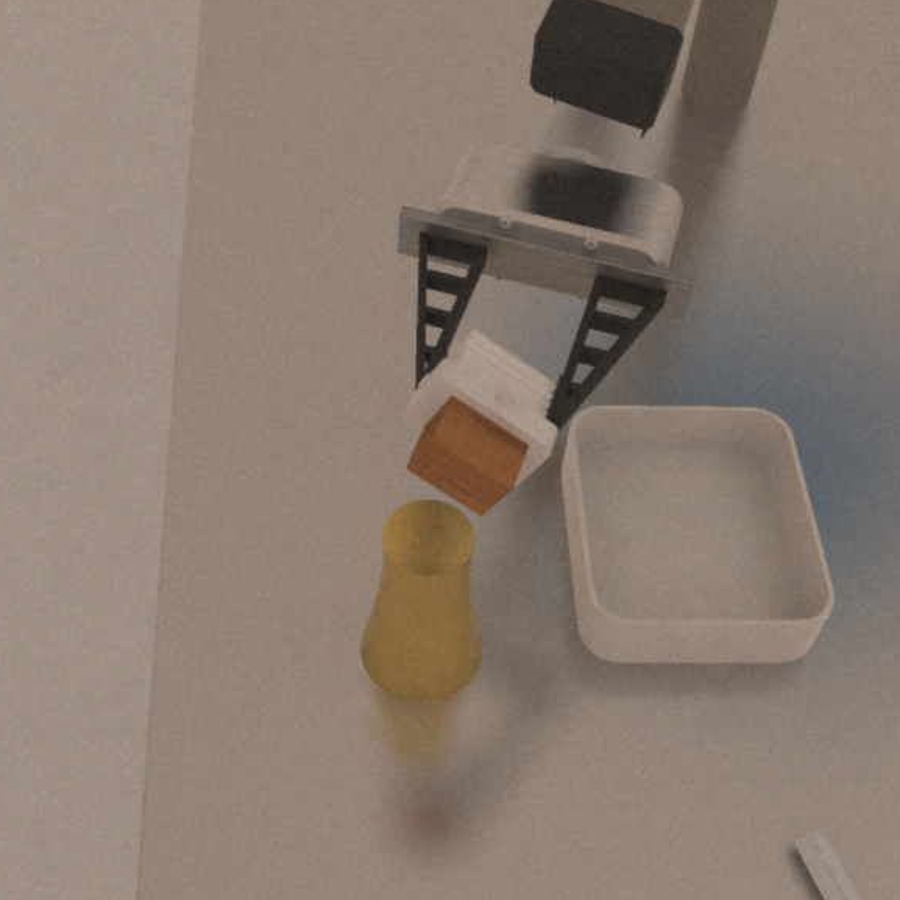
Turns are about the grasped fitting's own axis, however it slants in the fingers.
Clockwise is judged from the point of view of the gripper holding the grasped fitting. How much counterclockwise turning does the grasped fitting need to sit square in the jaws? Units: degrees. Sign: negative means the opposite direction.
-26.2

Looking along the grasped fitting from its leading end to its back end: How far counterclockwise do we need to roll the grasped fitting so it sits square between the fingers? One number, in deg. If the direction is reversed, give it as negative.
26.2

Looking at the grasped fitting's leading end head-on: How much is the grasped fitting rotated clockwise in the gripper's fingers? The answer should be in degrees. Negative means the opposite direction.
26.2
